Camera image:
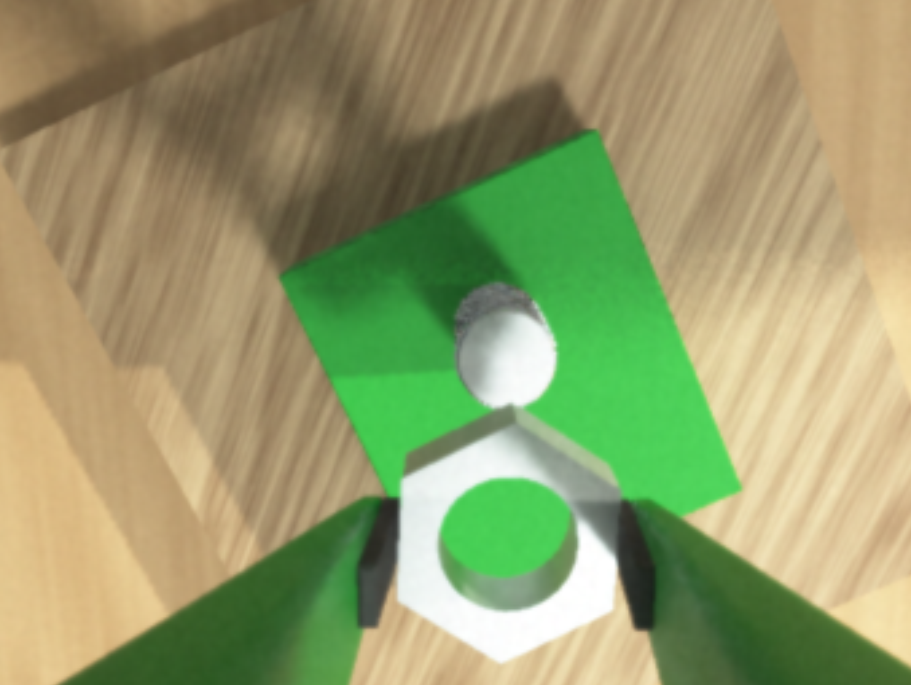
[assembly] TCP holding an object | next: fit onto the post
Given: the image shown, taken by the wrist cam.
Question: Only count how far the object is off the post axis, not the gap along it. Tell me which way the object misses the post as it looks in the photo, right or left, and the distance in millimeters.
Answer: Left, 2 millimeters

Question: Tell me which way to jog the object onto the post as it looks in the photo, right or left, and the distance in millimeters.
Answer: Right, 2 millimeters

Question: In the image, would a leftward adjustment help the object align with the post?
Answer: No

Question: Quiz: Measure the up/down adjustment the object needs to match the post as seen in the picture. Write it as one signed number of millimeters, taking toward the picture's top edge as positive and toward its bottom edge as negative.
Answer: +13 mm

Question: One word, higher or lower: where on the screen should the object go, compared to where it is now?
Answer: higher
